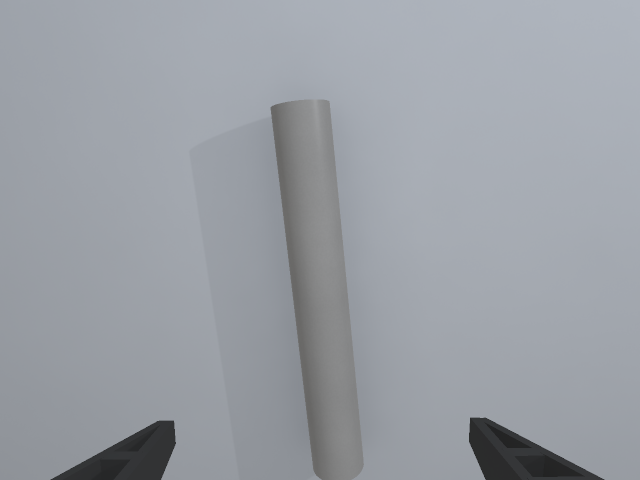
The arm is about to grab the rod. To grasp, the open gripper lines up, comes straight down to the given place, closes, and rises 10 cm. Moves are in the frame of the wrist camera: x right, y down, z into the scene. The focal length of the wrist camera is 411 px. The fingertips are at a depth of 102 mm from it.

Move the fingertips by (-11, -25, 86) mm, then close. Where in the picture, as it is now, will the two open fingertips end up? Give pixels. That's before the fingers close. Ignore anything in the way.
(218, 289) and (377, 288)

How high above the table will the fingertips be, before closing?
10 mm

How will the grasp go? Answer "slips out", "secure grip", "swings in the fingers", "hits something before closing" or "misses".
secure grip

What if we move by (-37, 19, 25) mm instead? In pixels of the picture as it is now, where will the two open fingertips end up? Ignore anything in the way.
(82, 457) and (319, 455)

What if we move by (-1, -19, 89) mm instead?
(241, 301) and (398, 299)
